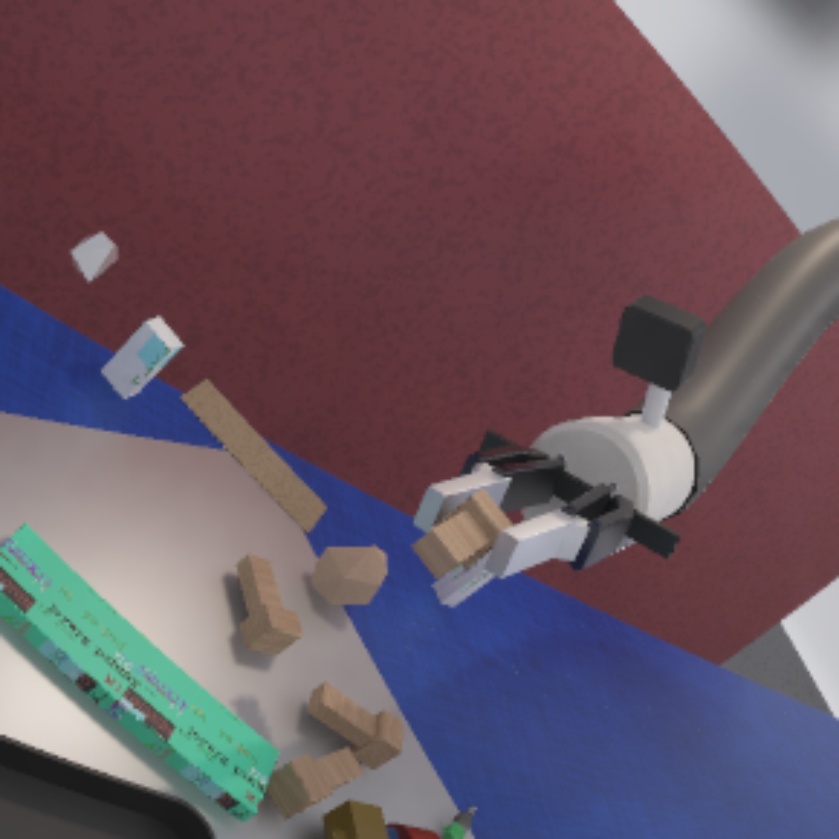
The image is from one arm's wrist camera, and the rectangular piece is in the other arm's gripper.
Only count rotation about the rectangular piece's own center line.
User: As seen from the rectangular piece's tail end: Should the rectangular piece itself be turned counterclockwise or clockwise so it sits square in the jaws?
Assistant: Clockwise
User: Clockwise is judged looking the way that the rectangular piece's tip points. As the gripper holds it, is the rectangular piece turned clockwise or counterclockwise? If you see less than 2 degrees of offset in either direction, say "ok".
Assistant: Counterclockwise
